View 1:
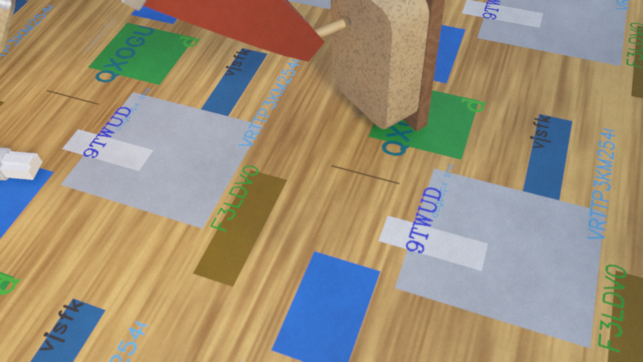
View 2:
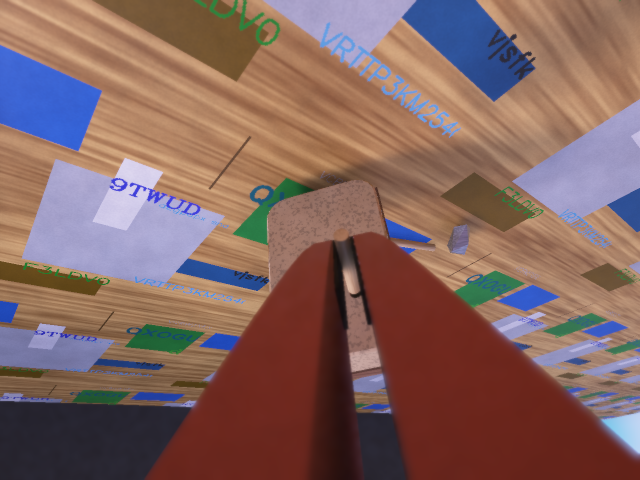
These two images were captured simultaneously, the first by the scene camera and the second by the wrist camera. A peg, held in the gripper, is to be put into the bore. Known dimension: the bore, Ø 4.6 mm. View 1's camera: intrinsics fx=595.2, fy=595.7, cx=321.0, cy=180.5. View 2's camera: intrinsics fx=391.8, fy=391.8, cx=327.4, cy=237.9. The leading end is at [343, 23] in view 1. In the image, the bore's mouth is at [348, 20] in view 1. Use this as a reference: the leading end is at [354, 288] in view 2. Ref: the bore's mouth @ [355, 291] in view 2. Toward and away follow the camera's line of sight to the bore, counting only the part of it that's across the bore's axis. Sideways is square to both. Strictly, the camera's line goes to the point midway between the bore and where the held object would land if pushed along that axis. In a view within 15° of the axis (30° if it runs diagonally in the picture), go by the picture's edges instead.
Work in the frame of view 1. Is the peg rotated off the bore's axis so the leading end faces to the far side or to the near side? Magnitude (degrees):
Near side, 6°
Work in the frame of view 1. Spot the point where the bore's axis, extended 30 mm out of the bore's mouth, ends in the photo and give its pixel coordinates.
[293, 46]
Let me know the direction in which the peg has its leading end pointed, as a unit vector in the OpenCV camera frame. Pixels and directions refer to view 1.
[0.88, -0.43, 0.22]
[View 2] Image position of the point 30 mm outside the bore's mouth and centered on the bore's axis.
[334, 249]
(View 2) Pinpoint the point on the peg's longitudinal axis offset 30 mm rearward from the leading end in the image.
[341, 237]
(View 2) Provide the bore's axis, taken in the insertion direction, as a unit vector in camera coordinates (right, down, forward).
[0.27, 0.51, 0.82]
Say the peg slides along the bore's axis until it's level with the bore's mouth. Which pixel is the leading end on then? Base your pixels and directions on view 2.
[356, 291]
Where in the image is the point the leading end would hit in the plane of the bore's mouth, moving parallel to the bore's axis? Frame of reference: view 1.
[348, 20]
